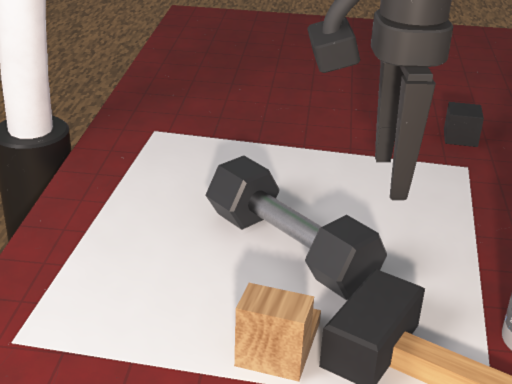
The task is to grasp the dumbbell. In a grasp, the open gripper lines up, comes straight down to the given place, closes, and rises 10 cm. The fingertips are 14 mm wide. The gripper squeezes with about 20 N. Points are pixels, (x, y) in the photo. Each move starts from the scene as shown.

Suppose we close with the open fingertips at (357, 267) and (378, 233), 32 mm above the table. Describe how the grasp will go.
A finger hits the dumbbell on the way in.

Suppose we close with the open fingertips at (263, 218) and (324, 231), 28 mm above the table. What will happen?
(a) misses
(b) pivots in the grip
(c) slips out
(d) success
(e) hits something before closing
e
